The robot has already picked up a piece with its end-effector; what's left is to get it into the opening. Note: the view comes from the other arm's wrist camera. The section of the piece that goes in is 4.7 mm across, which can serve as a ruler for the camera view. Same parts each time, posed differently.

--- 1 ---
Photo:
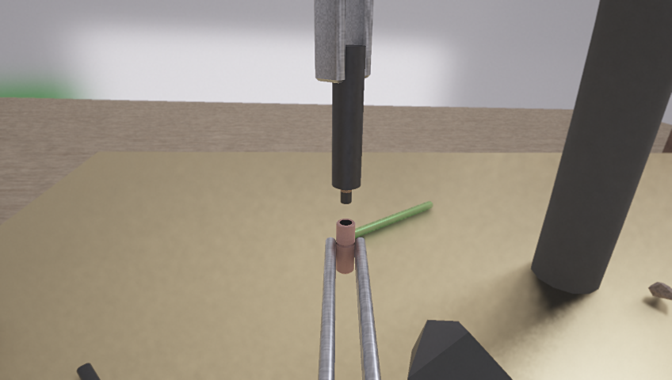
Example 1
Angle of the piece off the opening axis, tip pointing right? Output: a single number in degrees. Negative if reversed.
0
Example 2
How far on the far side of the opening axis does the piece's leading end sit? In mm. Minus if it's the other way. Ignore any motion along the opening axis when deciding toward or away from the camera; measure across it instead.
0.1
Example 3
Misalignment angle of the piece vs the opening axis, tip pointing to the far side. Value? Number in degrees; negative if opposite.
0

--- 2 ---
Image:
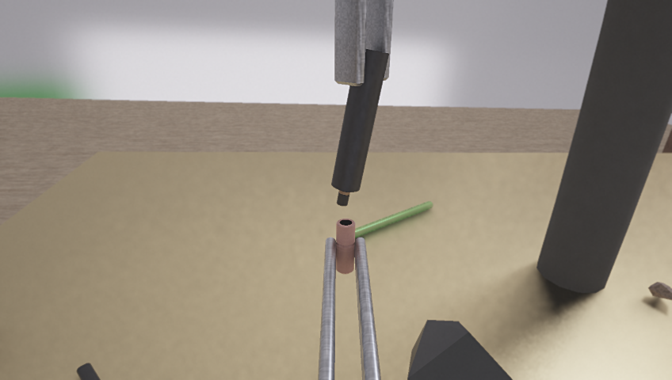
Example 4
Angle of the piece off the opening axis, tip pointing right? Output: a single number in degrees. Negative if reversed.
-10
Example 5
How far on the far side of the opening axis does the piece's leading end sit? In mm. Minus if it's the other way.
-0.4
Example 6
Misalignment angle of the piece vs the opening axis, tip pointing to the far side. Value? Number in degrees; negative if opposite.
-2
